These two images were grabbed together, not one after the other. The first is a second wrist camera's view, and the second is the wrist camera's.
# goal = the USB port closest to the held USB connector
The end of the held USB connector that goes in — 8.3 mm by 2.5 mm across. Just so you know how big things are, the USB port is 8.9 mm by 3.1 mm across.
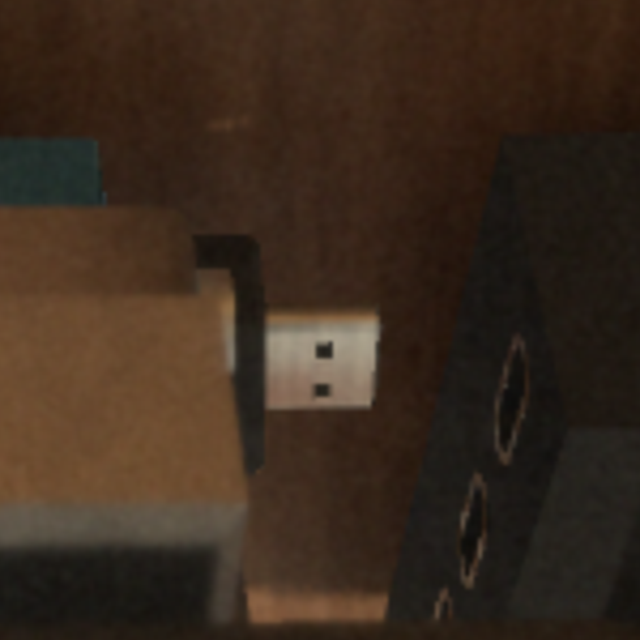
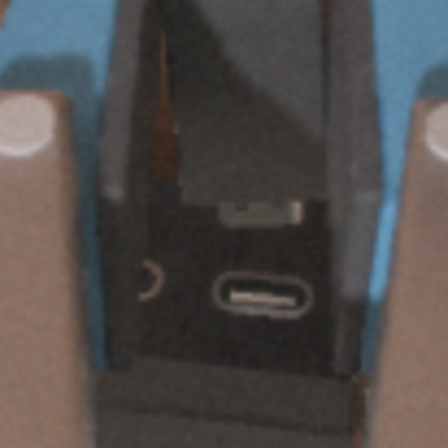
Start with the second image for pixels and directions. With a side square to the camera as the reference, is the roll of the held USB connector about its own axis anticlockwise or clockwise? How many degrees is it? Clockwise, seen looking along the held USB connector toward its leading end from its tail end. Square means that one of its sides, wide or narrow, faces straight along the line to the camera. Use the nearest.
5° clockwise
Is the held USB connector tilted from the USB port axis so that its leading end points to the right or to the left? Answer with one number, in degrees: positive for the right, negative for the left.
2
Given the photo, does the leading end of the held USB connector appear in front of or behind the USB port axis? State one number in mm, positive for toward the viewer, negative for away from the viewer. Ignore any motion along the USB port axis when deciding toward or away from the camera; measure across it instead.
-3.8
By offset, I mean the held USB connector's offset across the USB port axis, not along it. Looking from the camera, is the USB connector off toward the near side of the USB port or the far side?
Far side
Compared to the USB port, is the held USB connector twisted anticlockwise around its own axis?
Yes
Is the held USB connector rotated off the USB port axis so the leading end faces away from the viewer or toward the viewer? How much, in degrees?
2° toward
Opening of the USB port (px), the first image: [511, 400]
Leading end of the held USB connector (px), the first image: [376, 354]
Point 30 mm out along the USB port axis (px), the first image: [8, 404]
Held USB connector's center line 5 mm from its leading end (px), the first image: [294, 355]
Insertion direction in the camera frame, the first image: [1.00, -0.01, -0.01]
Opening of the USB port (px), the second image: [262, 294]
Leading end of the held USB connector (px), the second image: [261, 216]
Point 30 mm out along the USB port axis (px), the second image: [260, 100]
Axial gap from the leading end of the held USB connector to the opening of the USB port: 7.5 mm
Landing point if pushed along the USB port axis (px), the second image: [261, 260]
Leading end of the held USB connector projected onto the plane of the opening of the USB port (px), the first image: [499, 353]
